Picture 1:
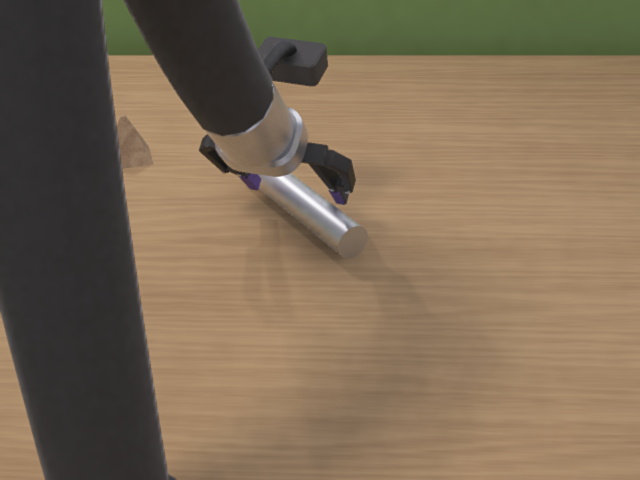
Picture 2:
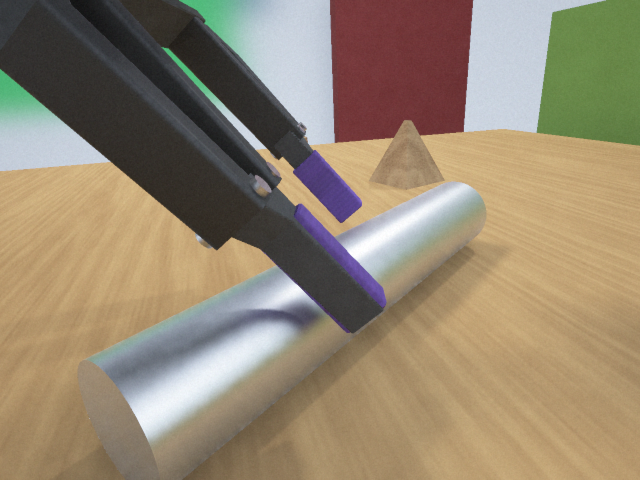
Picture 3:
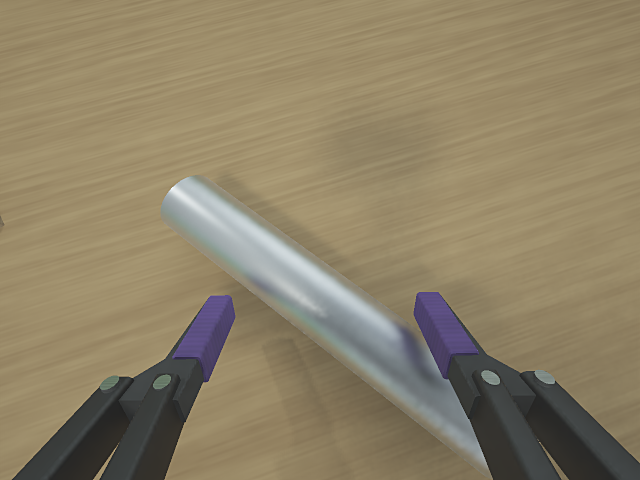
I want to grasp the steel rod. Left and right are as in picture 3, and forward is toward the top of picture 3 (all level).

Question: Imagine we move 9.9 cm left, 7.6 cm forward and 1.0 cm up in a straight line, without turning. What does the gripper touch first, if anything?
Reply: Nothing
